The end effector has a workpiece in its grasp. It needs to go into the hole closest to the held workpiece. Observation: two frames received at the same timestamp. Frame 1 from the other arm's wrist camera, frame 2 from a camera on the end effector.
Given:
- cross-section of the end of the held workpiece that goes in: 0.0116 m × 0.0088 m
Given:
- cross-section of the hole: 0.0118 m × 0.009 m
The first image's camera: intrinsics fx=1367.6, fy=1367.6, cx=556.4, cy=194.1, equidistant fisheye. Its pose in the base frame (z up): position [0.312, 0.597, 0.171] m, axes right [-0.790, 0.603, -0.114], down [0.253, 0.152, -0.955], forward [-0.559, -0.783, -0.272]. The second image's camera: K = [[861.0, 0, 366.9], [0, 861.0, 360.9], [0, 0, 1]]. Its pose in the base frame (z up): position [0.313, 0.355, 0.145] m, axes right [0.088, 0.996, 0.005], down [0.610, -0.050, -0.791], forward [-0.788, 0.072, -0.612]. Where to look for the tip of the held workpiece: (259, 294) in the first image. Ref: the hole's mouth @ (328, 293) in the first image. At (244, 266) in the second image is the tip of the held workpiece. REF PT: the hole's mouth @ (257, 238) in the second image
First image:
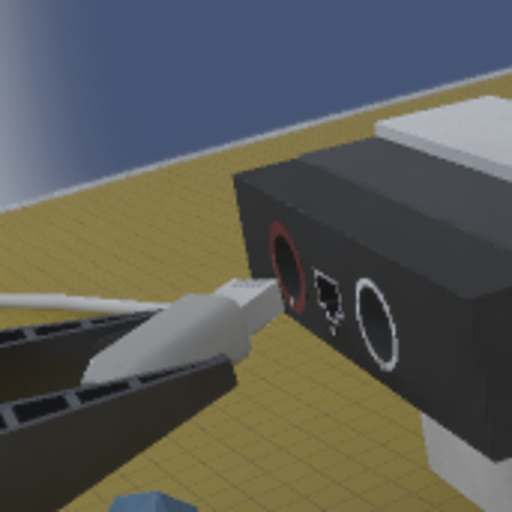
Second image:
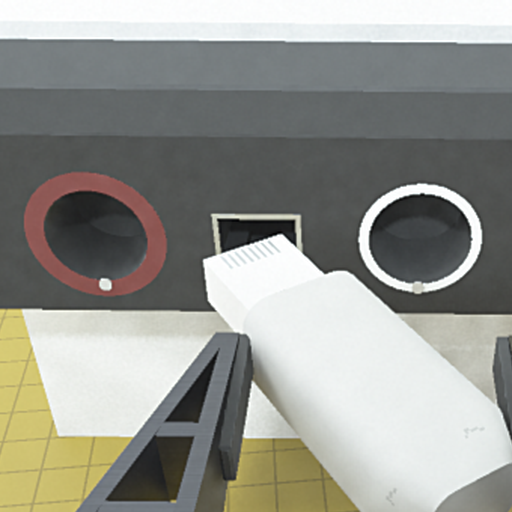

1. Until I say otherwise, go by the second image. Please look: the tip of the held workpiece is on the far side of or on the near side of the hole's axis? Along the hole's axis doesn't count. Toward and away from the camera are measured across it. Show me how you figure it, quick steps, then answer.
The second image: tip at (244, 266), hole at (257, 238)
The first image: tip at (259, 294), hole at (328, 293)
Let g be the gap along the axis, d the offset away from the second image's camera, and s the offset to the right in the second image
s ≈ -1.0 mm
In the second image it looks 4.1 mm out along the axis: 0.51 g + 0.86 d + 0.01 s = 4.1
In the first image it looks 13.7 mm out along the axis: 0.95 g + 0.18 d - 0.25 s = 13.7
Solving: g = 14.9 mm, d = -4.1 mm
Answer: Near side

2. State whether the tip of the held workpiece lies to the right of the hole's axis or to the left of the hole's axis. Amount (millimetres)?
1.0 mm left

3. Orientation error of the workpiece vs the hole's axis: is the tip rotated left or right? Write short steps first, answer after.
Tip at (244, 266)
30 mm back along its center line: (366, 394)
If it were straight, that would be at (209, 412)
The difference has a component of 150.8 px right
At about 8.98 px/mm, that's 150.8 / 8.98 = 16.8 mm
Its tail end leans asin(16.8 / 30) = 34° that way, so its tip points left
Answer: Left
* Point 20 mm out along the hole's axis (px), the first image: (240, 319)
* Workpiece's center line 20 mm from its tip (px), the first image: (201, 335)
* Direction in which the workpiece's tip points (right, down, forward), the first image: [0.40, -0.35, 0.85]
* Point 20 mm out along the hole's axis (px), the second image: (241, 313)
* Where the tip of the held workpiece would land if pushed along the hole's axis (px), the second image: (256, 214)
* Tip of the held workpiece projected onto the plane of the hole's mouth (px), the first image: (325, 275)

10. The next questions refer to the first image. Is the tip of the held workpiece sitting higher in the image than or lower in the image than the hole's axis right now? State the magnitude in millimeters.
3.9 mm higher

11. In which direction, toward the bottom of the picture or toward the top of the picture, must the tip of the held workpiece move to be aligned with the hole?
Down
